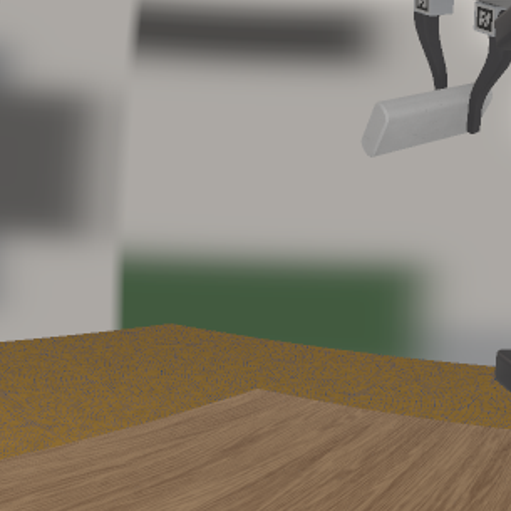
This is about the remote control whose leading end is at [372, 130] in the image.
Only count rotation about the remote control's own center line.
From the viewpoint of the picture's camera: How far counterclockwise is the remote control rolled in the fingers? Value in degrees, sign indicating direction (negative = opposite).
-27
